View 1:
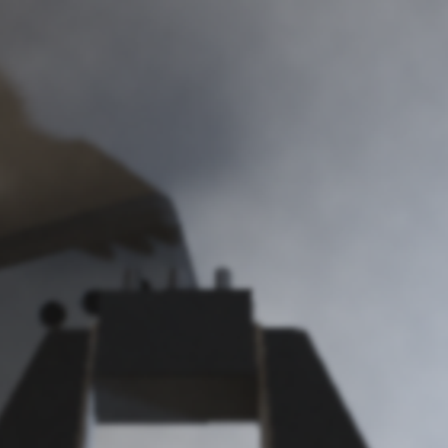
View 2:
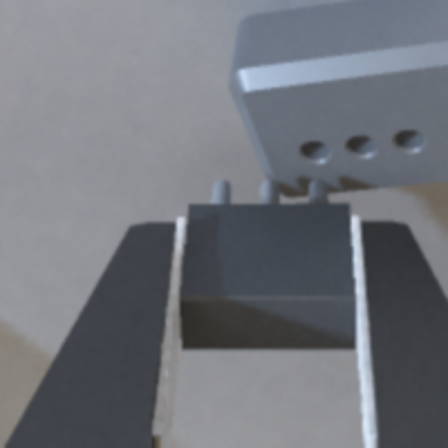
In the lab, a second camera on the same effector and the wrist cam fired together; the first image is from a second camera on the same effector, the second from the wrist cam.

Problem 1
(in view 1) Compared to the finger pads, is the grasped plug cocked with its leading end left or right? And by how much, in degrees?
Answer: 0 deg

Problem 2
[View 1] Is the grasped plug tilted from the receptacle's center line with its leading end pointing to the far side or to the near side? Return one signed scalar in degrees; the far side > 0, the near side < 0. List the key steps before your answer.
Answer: If it were straight, the grasped plug would be seen about 16° from end-on
It's seen about 32° from end-on
Its rear end leans 32 - 16 = 16° to the far side, so its leading end points to the near side
So: -16

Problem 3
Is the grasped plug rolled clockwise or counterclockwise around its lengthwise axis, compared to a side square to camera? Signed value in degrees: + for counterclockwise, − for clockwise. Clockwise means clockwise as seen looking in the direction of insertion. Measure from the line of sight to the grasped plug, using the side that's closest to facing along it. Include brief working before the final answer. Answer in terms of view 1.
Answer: Across its leading end, its midline runs from [124, 275] to [231, 274]
Square to the camera, that would run from [124, 273] to [231, 276]
So it's rolled about 2° counterclockwise
So: +2

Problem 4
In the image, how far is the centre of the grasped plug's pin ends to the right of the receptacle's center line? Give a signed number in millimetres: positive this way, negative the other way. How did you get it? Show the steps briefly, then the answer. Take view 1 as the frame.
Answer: Leading end at [177, 274], receptacle at [94, 302]
Gap along the axis ≈ 3.0 mm
Pushed straight in, it lands at [175, 267]
Its miss has a component of 85.9 px right
Scale that way ≈ 8.69 px/mm
Offset = 85.9 / 8.69 = 9.9 mm
So: +9.9

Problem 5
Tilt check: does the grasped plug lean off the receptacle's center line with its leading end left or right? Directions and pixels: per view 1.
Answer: right

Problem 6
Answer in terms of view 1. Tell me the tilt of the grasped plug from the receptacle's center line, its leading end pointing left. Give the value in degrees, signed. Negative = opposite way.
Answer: -7

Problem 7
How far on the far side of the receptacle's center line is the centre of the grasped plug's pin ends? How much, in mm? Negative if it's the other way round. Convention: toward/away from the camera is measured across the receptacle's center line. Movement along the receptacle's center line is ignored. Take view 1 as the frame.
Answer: -2.5

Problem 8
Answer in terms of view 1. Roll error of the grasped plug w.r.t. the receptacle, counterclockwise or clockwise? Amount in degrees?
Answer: clockwise, 14 deg

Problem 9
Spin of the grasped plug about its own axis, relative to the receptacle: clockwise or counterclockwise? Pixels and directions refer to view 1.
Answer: clockwise
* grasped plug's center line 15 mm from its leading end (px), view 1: [176, 353]
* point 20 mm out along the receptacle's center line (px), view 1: [97, 360]
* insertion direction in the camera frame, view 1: [-0.05, -0.09, 0.99]
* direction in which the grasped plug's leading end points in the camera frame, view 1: [0.03, -0.37, 0.93]
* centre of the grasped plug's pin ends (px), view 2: [270, 187]
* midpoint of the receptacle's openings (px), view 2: [361, 147]
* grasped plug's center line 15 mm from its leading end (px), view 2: [269, 273]
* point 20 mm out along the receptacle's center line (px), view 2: [352, 305]
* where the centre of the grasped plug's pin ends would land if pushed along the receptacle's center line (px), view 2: [273, 165]
